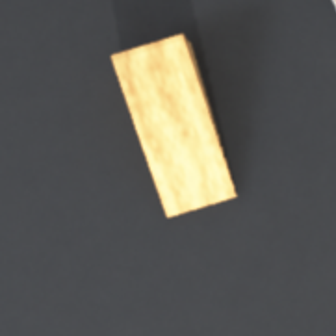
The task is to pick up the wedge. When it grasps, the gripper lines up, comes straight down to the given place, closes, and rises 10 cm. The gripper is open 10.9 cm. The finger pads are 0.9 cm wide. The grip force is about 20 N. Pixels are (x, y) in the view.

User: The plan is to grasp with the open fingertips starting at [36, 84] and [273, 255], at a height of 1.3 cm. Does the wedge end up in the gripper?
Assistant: No.
